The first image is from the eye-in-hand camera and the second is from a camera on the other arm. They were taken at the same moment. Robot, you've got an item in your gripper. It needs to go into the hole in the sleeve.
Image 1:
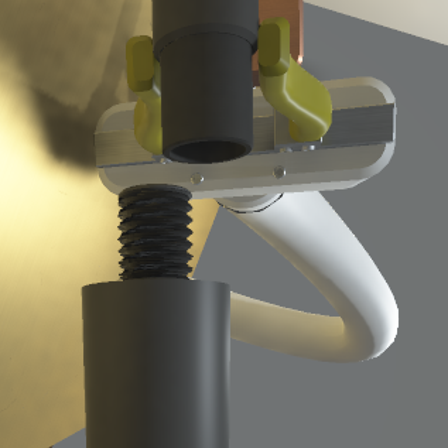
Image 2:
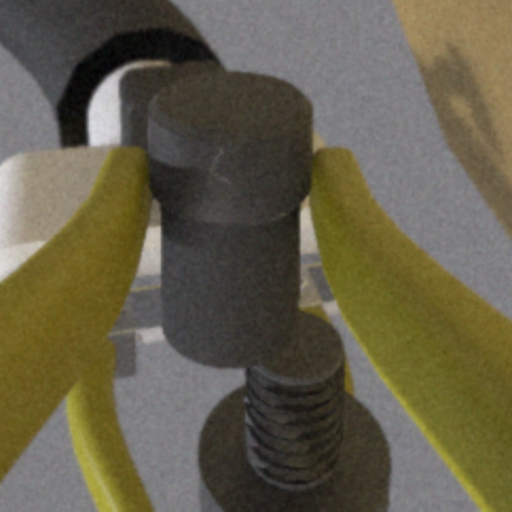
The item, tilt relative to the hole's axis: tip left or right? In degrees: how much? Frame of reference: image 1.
1 deg right

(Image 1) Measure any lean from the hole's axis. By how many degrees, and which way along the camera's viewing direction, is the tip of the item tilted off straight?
3° away from the camera

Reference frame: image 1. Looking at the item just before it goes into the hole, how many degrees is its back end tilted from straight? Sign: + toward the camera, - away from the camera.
+3°

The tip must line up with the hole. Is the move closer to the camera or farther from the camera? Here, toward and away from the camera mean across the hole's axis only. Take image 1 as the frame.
Farther
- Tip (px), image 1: (154, 193)
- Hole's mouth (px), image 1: (207, 152)
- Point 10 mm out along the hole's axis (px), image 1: (208, 198)
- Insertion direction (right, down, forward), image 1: [-0.03, -1.00, -0.06]
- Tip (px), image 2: (295, 342)
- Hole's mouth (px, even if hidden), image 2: (230, 322)
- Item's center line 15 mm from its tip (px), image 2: (294, 424)
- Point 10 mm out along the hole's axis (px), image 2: (230, 385)
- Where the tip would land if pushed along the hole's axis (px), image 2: (295, 283)
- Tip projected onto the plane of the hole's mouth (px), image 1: (153, 144)

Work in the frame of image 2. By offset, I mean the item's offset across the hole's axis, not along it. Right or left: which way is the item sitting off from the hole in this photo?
right

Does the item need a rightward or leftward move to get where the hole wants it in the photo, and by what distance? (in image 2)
Leftward, 9.7 mm
